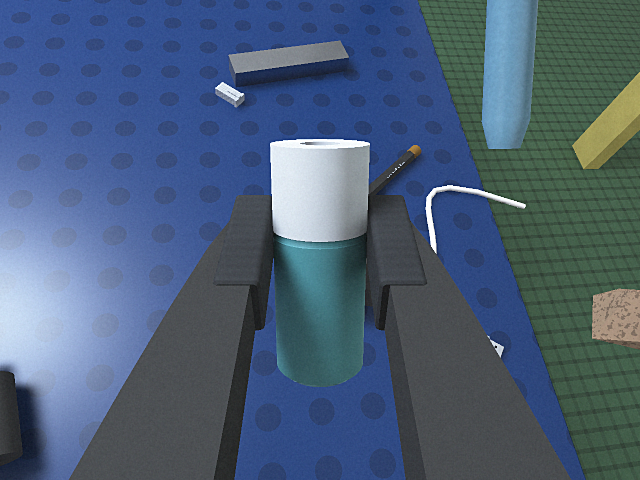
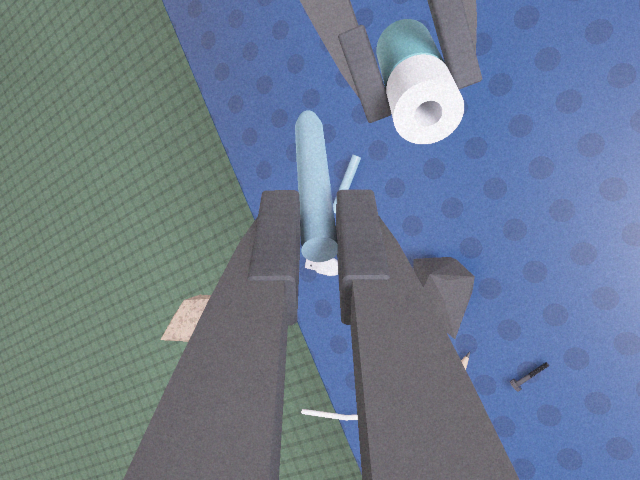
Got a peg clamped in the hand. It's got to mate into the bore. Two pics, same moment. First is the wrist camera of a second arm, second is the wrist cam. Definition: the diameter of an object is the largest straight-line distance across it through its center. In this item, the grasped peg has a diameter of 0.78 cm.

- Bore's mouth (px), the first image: (320, 143)
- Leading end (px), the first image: (504, 148)
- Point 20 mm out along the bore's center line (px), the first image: (320, 36)
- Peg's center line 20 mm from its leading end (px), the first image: (510, 25)
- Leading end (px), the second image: (307, 118)
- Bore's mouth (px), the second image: (428, 113)
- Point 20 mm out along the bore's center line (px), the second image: (442, 151)
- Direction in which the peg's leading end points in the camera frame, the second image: [-0.07, -0.71, 0.70]
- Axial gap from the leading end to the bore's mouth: 0.3 mm
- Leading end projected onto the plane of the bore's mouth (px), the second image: (307, 118)
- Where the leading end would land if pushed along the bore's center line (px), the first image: (503, 150)

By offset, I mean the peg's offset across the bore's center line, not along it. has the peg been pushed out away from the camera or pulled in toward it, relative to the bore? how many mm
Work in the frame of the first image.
pulled in toward the camera, 6.5 mm

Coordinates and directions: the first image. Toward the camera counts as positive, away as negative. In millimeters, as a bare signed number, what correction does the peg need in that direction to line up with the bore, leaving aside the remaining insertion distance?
-6.5

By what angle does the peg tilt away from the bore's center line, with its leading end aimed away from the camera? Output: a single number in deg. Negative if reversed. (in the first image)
-3
